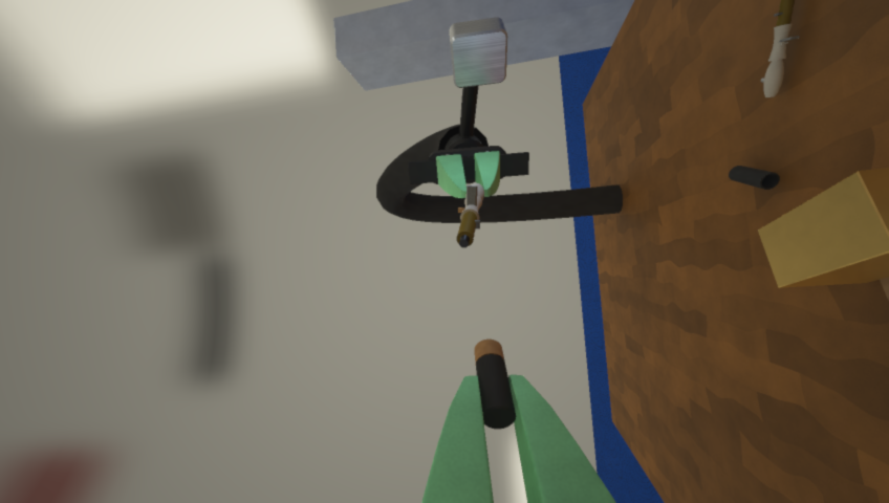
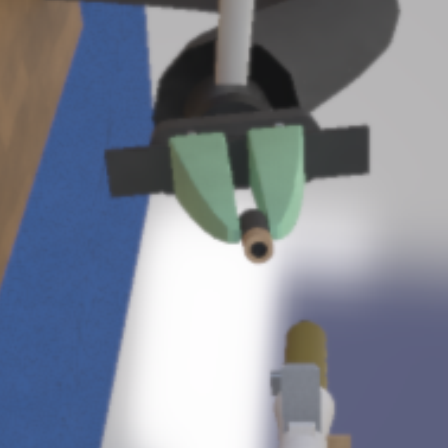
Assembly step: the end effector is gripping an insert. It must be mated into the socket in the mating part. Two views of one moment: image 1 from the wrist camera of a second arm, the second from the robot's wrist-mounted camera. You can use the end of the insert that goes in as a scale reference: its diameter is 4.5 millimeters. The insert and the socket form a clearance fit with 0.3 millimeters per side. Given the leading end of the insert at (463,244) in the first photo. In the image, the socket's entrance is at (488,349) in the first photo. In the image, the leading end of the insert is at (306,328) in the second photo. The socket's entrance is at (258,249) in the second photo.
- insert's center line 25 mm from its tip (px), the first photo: (468,221)
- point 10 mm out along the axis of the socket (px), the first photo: (484,328)
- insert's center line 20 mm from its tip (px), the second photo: (304,378)
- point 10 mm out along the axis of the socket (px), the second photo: (262,263)
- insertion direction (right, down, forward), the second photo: [-0.02, -0.43, 0.90]
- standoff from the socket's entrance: 61 mm
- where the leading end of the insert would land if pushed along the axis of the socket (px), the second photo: (274,227)
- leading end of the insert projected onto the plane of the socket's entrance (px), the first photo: (473,334)
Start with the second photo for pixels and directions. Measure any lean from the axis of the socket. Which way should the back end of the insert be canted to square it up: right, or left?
It should be canted right.
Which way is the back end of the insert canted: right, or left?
It's canted left.
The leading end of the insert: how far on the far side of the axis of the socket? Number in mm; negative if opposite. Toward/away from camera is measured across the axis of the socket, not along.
-5
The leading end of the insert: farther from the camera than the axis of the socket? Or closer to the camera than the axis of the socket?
closer
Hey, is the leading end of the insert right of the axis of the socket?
yes
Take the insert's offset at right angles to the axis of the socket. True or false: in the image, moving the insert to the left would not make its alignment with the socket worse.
True
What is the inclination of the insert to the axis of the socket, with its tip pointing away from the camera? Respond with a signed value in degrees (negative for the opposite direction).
+3.0
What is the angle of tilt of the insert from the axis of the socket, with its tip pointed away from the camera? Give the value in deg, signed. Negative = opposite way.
+3.0
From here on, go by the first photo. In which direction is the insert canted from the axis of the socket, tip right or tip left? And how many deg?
9.0° left
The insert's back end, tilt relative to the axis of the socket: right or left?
right
